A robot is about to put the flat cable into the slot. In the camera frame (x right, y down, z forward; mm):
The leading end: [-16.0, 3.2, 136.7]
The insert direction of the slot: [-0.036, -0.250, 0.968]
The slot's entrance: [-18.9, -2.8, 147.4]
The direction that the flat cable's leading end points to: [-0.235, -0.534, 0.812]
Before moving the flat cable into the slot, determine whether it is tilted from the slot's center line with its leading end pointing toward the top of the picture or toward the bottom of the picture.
up
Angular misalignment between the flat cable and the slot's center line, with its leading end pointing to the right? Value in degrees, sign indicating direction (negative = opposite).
-11.6
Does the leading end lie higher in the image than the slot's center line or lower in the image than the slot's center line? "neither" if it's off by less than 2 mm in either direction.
lower
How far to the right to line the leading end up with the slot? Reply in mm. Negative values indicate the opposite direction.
-2.4
